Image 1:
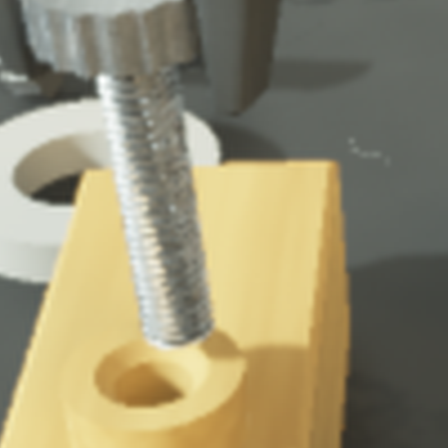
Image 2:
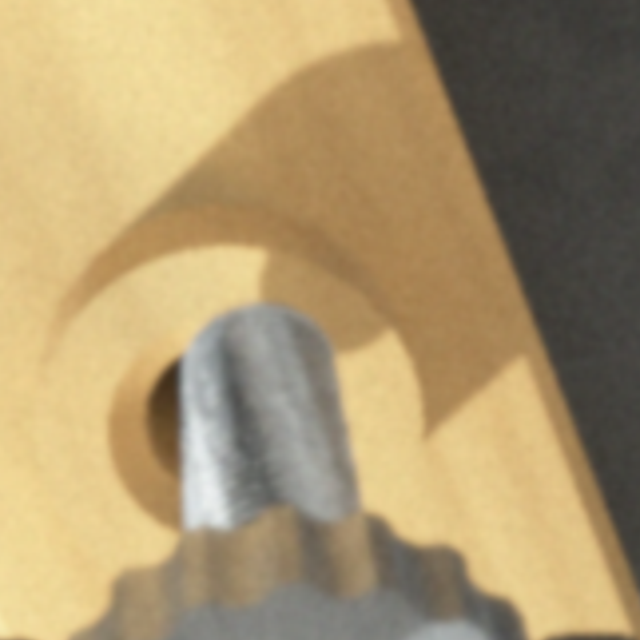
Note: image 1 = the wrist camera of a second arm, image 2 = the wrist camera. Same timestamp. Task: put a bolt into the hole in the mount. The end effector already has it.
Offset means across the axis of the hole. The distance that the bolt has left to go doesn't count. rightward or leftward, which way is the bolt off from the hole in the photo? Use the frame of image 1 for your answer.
rightward
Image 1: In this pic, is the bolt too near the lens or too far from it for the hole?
Too far
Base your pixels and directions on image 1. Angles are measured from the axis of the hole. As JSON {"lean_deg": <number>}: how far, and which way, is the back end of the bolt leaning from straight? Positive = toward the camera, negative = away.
{"lean_deg": 2}
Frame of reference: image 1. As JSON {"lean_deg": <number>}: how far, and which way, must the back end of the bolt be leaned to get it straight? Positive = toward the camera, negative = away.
{"lean_deg": -2}
